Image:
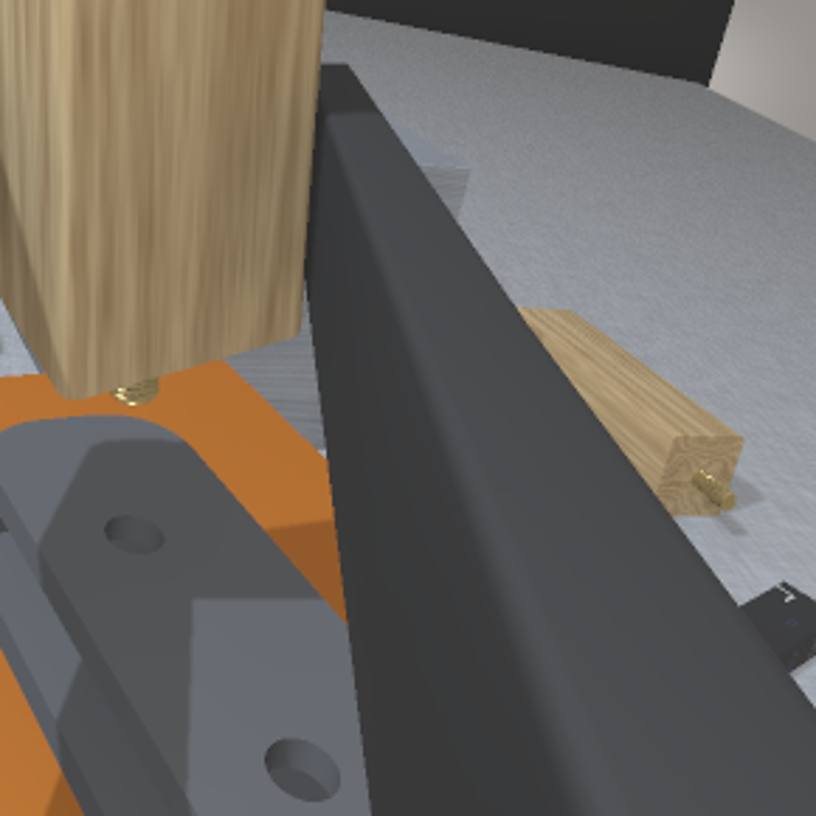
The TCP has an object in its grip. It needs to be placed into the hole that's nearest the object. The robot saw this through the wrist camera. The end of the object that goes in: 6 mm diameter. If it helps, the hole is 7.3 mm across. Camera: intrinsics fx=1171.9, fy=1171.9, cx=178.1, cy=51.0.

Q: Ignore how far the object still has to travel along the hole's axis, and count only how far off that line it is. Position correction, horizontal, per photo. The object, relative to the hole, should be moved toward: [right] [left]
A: Right
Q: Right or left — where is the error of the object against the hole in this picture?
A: Left
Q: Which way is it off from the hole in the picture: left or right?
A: Left
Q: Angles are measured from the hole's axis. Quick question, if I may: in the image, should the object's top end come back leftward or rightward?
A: It should come back 9.0° rightward.
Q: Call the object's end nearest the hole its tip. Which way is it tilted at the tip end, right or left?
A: right
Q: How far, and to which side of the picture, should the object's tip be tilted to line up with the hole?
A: 9.0° to the left
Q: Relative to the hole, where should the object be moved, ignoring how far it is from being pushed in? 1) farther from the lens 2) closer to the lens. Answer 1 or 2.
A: 2
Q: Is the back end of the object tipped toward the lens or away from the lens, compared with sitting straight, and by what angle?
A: Toward the lens, 11.6°
